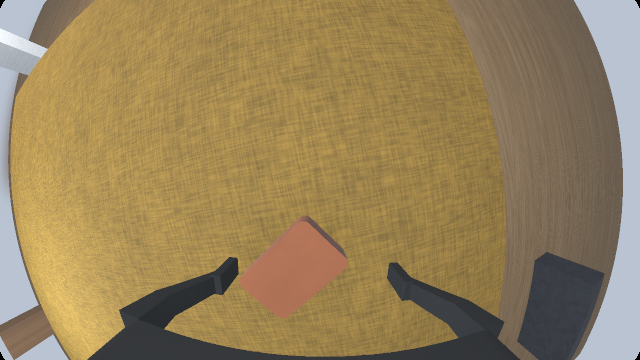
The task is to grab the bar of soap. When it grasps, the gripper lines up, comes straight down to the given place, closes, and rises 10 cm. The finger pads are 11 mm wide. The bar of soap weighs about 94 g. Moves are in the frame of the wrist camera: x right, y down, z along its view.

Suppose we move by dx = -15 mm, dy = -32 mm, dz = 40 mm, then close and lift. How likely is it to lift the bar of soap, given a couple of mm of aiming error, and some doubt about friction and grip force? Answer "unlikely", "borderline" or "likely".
unlikely
